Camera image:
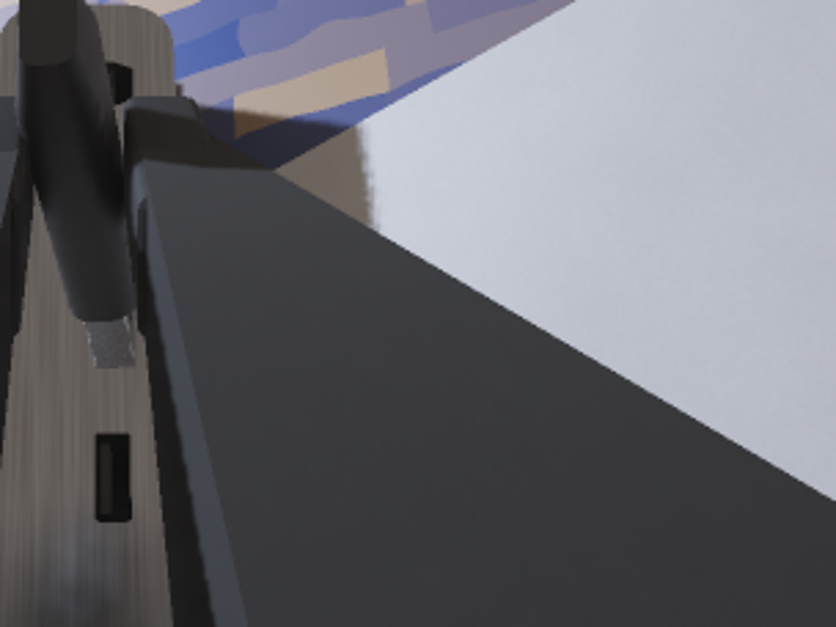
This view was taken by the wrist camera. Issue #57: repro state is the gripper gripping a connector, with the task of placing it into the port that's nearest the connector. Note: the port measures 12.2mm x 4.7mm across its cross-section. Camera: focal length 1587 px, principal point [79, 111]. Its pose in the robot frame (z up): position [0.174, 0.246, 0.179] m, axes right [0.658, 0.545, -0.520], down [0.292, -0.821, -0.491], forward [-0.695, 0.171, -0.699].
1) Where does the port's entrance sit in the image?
[112, 476]
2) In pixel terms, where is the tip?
[115, 321]
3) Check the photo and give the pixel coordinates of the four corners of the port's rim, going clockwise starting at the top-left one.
[94, 432], [130, 432], [131, 521], [95, 521]
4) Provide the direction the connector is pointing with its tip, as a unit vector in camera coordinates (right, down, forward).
[0.13, 0.60, 0.79]
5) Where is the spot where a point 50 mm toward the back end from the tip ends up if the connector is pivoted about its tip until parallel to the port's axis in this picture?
[126, 53]
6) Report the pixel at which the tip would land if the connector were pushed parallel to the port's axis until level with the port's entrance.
[110, 452]
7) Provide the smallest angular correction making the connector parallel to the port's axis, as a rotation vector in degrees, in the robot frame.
[-3, 7, -1]
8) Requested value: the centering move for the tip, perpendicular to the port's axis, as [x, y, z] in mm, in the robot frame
[2.3, -2.4, -0.1]
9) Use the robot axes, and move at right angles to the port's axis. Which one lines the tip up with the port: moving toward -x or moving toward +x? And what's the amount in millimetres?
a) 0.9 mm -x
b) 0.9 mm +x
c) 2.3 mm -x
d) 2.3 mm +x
d
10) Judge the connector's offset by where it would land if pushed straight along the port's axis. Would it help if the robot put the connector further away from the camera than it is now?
No
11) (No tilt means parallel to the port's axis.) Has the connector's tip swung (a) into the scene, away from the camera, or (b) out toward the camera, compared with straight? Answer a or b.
b
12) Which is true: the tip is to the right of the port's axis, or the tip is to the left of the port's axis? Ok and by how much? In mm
Left, 0.5 mm
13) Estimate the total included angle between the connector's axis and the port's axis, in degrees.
8°
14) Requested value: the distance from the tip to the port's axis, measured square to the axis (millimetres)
3.4 mm
